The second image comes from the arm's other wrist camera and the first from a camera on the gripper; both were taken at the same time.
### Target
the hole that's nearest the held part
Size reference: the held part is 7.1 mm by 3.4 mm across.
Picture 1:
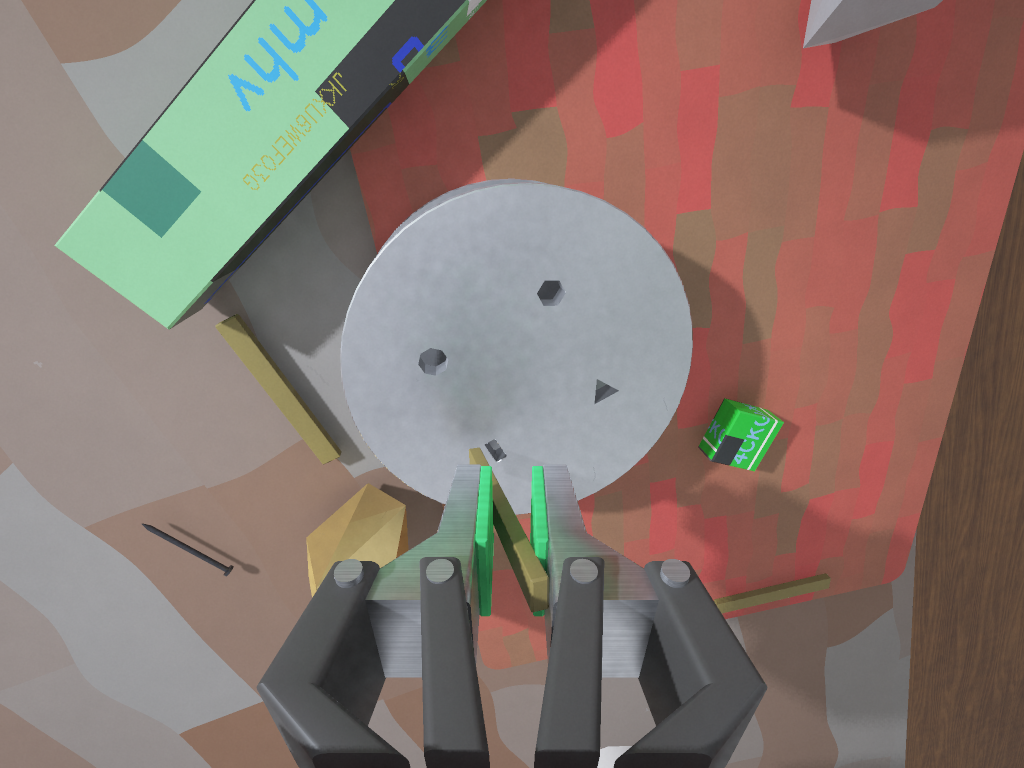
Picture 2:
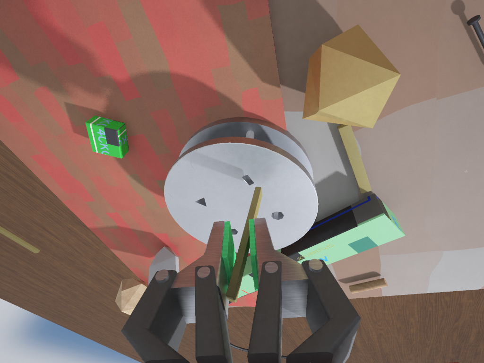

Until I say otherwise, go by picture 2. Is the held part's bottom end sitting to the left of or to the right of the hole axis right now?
right

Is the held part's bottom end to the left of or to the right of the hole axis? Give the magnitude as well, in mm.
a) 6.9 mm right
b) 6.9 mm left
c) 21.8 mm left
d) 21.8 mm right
a

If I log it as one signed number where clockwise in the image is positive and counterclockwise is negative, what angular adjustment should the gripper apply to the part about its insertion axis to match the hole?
-29°

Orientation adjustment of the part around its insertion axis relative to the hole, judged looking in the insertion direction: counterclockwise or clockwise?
counterclockwise

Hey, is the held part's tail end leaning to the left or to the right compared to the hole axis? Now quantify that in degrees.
left, 7°

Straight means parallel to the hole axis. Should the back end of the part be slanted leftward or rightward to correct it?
It should be slanted rightward.

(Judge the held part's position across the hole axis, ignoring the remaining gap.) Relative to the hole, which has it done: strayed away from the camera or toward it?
away

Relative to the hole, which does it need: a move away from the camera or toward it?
toward

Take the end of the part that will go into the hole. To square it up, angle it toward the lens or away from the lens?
Away from the lens

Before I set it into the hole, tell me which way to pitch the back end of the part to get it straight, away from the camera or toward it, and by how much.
Toward the camera by 9°

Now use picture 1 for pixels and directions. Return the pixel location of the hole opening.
[495, 451]

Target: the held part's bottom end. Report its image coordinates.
[474, 458]

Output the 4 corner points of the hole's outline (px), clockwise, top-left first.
[484, 445], [494, 439], [506, 456], [496, 462]

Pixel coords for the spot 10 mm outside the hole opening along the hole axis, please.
[499, 469]

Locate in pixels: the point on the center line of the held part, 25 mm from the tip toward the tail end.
[495, 502]

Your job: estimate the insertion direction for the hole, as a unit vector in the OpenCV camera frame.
[-0.13, -0.41, 0.90]

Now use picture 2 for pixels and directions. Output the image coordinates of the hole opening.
[248, 180]

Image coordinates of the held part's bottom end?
[259, 190]

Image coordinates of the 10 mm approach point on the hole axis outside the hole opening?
[246, 191]

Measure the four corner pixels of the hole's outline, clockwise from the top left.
[242, 177], [247, 174], [254, 183], [249, 185]

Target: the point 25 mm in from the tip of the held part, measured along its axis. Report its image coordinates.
[249, 228]

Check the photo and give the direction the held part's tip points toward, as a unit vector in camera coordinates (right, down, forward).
[0.24, -0.73, 0.64]

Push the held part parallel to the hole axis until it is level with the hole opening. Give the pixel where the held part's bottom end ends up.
[259, 183]

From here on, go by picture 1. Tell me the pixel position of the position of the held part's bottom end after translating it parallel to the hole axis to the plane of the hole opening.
[473, 446]
